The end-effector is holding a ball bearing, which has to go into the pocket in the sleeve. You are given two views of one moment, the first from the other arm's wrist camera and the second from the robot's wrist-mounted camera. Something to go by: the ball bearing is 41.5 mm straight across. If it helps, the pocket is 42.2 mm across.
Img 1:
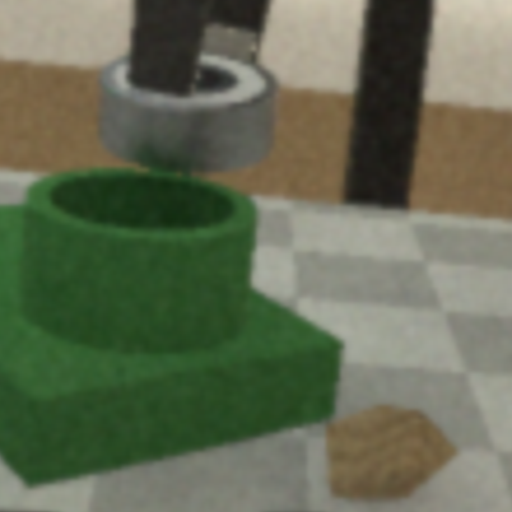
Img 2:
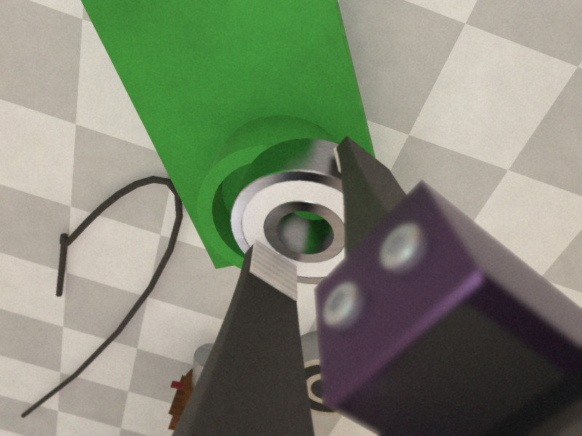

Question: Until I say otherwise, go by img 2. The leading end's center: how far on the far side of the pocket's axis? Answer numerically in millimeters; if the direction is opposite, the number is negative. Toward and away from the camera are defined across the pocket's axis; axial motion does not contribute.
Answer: -16.1

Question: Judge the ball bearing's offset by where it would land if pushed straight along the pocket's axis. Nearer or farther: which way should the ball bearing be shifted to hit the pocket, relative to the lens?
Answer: Farther

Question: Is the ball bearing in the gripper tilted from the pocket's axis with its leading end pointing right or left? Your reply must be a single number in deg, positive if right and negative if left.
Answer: +3

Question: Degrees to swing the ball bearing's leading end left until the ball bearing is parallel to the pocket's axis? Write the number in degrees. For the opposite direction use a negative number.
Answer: +3

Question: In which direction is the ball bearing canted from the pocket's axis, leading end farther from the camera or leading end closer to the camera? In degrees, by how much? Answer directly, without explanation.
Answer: Closer, 9°

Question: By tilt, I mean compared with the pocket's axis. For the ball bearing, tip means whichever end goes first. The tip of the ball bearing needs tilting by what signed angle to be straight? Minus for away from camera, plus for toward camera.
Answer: -9°

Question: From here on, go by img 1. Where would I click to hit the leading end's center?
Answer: (186, 137)

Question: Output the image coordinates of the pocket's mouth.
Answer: (142, 200)

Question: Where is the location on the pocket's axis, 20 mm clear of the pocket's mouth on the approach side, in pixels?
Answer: (149, 113)

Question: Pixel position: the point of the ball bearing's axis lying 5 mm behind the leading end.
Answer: (187, 117)

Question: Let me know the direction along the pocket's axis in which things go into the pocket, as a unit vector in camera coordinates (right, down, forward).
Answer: [-0.10, 0.97, 0.24]

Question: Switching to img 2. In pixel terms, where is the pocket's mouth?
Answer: (274, 217)

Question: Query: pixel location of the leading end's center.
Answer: (312, 199)

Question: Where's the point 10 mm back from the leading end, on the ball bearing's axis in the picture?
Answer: (307, 222)

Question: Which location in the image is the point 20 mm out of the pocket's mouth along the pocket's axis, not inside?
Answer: (265, 254)

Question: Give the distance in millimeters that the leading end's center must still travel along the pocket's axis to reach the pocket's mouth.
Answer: 11.2 mm

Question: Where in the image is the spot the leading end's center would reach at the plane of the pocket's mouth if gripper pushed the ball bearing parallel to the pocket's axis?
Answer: (314, 181)

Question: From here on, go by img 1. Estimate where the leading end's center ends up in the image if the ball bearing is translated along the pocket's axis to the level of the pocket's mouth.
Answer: (182, 182)
